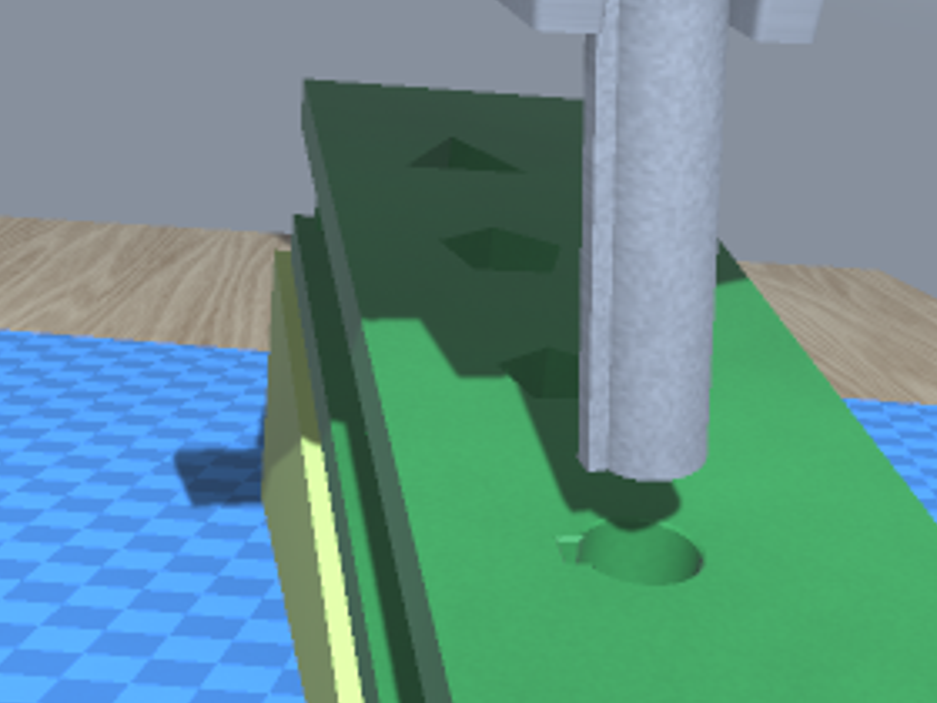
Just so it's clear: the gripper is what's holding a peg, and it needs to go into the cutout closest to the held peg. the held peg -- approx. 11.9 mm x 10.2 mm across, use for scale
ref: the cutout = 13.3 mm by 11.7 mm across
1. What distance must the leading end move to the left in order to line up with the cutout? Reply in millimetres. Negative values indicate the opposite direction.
-0.5

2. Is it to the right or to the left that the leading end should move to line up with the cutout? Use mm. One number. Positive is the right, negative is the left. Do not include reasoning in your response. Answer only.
+0.5

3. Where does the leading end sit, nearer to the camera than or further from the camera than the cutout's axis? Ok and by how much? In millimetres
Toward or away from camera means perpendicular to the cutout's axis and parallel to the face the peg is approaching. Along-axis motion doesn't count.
2.1 mm further

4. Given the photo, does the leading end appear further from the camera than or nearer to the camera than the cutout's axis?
further

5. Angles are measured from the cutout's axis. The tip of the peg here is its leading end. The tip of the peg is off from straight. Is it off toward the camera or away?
away

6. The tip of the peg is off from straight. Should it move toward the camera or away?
toward

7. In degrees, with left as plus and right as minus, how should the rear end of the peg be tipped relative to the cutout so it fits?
-6°

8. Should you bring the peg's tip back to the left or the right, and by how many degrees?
The left, 6°

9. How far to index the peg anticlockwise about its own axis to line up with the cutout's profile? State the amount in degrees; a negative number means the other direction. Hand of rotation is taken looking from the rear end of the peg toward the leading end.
-9

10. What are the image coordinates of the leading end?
[651, 453]

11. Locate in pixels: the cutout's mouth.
[641, 549]

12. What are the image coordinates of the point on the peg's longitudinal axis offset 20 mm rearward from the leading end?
[658, 252]

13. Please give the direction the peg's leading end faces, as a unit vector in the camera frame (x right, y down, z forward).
[-0.04, 0.92, 0.39]

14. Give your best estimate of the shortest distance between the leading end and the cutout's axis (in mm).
2.1

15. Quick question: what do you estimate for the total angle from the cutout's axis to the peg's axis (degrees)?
7
